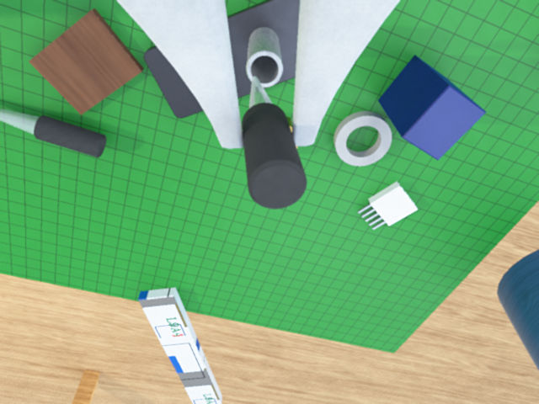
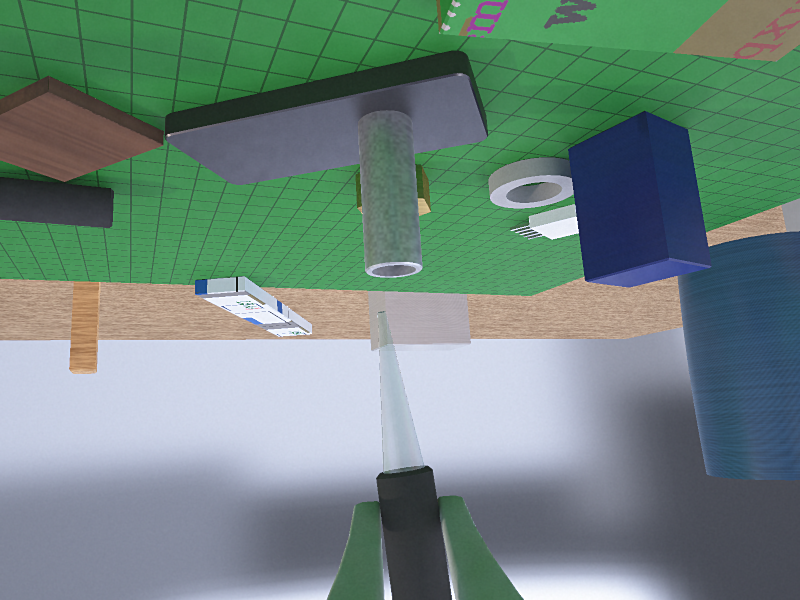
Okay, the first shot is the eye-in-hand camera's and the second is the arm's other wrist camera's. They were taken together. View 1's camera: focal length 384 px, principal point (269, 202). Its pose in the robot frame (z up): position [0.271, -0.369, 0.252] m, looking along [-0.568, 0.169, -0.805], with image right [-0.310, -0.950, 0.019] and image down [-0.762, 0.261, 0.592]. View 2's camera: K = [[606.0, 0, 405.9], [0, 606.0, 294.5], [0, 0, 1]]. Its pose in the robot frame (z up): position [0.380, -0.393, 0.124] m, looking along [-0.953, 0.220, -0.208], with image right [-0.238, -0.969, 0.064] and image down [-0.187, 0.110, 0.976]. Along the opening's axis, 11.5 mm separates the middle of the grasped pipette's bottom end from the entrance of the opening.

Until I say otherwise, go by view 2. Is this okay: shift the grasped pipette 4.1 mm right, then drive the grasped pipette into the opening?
No. Swing the grasped pipette's rear end 5° left, pivoting on its leading end. Then make that move, and slide it straight in.
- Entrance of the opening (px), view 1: (264, 69)
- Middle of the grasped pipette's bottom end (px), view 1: (254, 78)
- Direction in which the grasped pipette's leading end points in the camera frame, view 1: [-0.10, -0.60, 0.80]
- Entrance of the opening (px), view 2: (394, 270)
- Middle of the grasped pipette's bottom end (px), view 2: (381, 312)
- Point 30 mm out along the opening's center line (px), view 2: (400, 378)
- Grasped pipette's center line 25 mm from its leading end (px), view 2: (394, 403)
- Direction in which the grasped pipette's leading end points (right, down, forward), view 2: [-0.15, -0.97, 0.19]
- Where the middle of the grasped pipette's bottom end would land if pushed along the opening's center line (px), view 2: (379, 271)
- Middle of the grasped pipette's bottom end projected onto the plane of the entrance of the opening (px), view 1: (255, 70)
